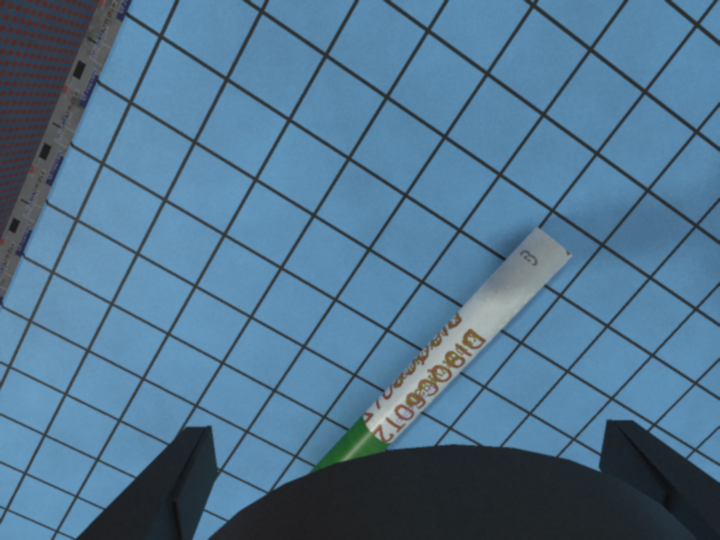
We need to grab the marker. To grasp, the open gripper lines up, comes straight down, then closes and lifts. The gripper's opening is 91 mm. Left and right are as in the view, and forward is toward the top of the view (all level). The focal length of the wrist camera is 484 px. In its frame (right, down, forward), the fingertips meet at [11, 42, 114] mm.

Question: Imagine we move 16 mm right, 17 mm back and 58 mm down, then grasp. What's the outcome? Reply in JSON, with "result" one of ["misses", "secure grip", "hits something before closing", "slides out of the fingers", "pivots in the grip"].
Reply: {"result": "misses"}

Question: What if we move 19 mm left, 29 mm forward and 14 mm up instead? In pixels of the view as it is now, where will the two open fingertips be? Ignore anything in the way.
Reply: [81, 370] and [561, 362]

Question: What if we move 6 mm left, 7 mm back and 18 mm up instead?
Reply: [166, 536] and [611, 530]

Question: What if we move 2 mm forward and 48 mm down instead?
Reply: [255, 345] and [533, 341]

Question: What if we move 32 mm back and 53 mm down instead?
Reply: [265, 423] and [518, 419]
